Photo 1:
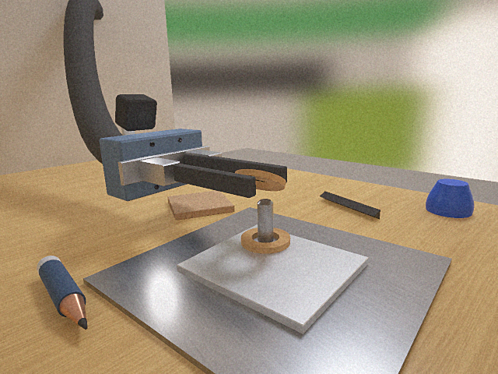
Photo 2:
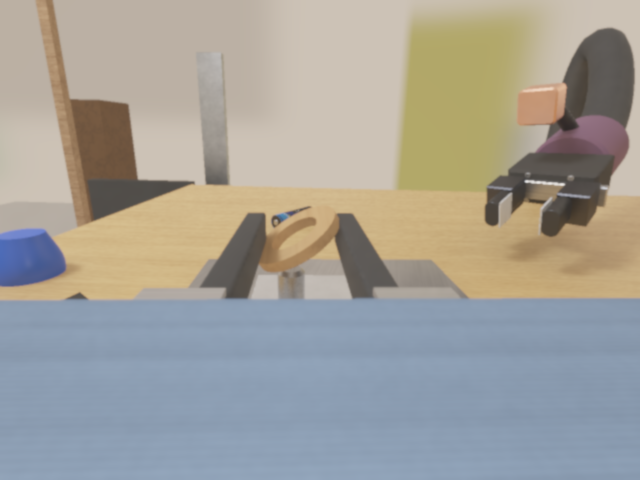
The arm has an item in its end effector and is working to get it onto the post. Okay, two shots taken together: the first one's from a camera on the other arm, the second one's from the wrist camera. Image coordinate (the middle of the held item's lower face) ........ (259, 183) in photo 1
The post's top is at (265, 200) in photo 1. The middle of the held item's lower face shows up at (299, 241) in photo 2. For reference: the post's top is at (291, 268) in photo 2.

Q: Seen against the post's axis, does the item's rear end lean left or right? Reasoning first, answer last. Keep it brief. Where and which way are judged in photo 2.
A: Lower end at (299, 241)
10 mm back along its center line: (288, 224)
If it were straight, that would be at (299, 220)
The difference has a component of 11.2 px left
At about 2.2 px/mm, that's 11.2 / 2.2 = 5.1 mm
Its rear end leans asin(5.1 / 10) = 31° that way, so its lower end points right
So: left

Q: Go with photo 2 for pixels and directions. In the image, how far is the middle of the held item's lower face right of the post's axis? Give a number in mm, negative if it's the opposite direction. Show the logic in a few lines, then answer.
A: Lower end at (299, 241), post at (291, 268)
Gap along the axis ≈ 14.7 mm
Pushed straight on, it lands at (299, 270)
Its miss has a component of 8.3 px right
Scale that way ≈ 2.08 px/mm
Offset = 8.3 / 2.08 = 4.0 mm
So: +4.0

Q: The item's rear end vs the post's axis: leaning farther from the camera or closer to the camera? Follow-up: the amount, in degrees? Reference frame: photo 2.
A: 9° closer

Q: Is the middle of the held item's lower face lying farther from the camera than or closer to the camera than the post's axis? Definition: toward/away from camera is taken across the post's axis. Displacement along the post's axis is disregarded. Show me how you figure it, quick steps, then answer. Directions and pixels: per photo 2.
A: Photo 2: lower end at (299, 241), post at (291, 268)
Photo 1: lower end at (259, 183), post at (265, 200)
Let g be the gap along the axis, d the offset away from photo 2's camera, and s the offset to the right in photo 2
s ≈ 4.0 mm
In photo 2 it looks 12.4 mm out along the axis: 0.92 g + 0.38 d = 12.4
In photo 1 it looks -4.8 mm across the axis (right is positive): 0.81 d - 0.59 s = -4.8
Solving: g = 14.7 mm, d = -3.0 mm
So: closer
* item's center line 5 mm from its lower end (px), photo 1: (260, 178)
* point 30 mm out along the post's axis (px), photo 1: (264, 164)
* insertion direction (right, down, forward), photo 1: [0.02, 0.96, 0.28]
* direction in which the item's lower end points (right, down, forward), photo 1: [-0.19, 0.96, -0.23]
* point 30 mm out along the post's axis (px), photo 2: (291, 207)
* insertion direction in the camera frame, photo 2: [-0.02, 0.96, 0.28]
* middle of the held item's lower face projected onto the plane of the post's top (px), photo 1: (259, 201)
